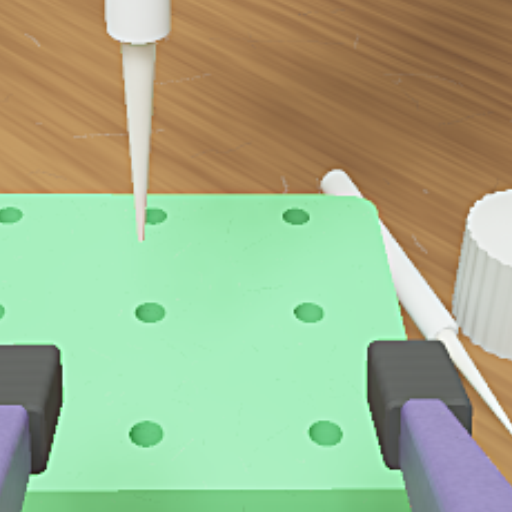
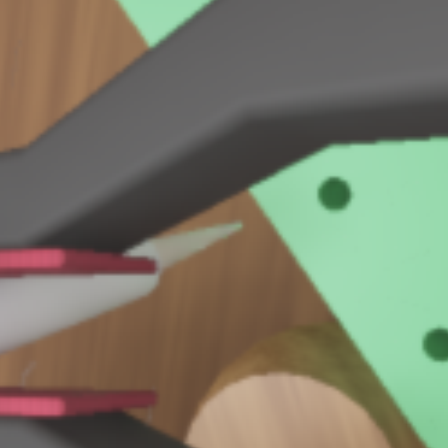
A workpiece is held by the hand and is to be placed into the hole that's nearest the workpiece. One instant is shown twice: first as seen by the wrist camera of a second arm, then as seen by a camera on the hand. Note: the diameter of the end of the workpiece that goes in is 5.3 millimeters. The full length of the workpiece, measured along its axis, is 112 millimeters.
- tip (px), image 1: (141, 239)
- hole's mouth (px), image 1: (146, 433)
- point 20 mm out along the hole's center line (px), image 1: (145, 352)
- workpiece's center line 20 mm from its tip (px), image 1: (139, 135)
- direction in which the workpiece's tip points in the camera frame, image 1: [-0.03, 0.84, 0.55]
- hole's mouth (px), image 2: (334, 194)
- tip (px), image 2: (239, 225)
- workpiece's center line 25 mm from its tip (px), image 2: (171, 249)
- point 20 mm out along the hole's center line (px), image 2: (296, 207)
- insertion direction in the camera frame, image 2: [0.52, -0.20, 0.83]
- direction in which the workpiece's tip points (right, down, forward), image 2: [0.52, -0.20, 0.83]
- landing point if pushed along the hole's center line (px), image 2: (332, 191)
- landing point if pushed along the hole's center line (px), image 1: (143, 433)
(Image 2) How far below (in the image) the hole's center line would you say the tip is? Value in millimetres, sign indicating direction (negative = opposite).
-0.5
